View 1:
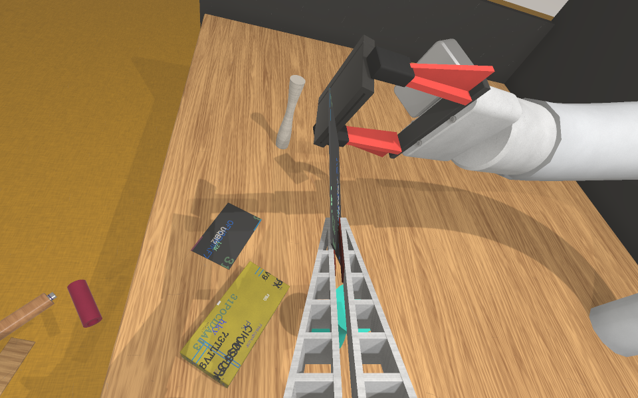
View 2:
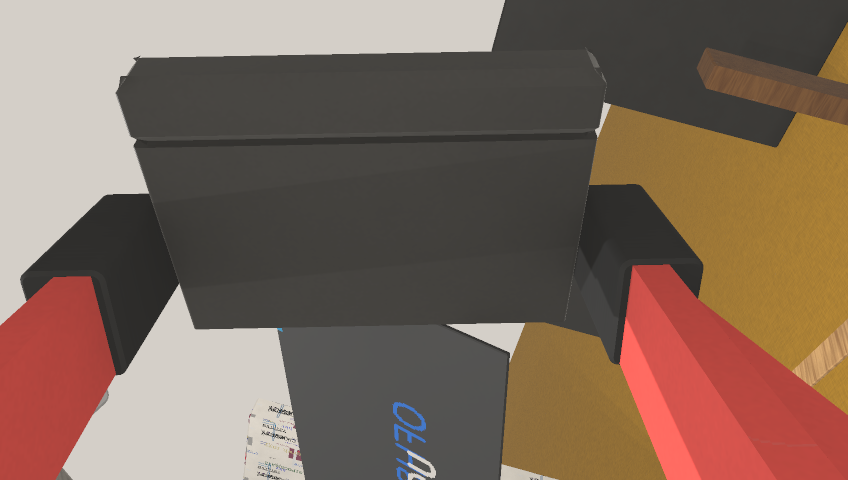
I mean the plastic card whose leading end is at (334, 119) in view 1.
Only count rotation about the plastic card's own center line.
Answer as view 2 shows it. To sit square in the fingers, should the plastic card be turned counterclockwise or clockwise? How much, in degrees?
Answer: Counterclockwise, 9°
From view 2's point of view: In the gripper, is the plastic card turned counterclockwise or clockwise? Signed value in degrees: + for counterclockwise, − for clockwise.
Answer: -9
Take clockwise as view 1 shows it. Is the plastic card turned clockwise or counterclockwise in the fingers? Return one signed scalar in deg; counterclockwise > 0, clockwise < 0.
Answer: +9
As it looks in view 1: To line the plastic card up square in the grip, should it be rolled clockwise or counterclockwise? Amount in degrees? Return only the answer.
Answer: Clockwise, 9°
